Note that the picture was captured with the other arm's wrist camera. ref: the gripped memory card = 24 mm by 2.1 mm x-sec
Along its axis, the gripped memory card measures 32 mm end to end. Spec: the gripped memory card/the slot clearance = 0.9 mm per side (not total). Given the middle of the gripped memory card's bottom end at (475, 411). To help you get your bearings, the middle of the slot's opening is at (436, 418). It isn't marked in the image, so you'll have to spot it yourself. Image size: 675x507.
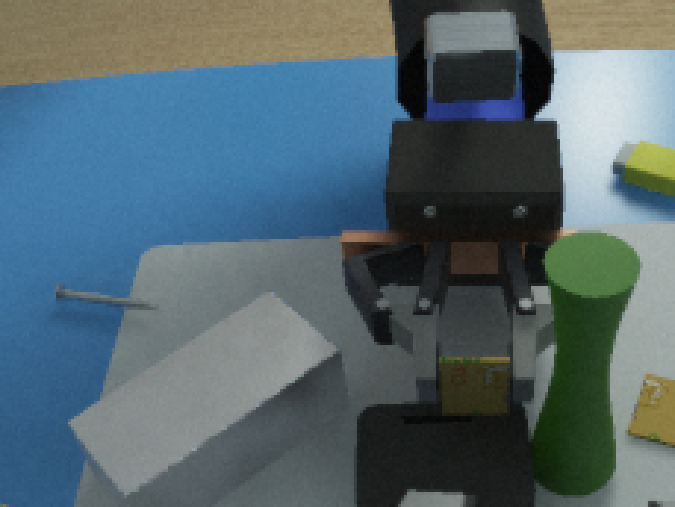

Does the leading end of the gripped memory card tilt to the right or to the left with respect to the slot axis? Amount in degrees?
Left, 1°
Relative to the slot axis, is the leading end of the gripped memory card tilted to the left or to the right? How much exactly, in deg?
Left, 1°
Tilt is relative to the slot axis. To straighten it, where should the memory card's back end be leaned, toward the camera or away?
It should be leaned away from the camera.
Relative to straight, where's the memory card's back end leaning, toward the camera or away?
It's leaning toward the camera.
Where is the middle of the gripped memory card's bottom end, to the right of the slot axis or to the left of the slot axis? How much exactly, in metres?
Right, 0.014 m
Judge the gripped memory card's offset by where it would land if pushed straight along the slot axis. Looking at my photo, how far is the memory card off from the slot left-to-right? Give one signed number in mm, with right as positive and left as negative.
+14 mm
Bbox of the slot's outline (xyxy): [401, 412, 471, 424]
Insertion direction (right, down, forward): [0.00, 0.73, 0.69]
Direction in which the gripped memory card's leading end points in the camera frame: [-0.02, 0.67, 0.74]
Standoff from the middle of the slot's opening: 0.004 m
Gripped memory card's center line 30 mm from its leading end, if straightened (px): (473, 357)
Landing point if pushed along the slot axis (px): (475, 417)
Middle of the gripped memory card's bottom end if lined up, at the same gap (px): (435, 412)
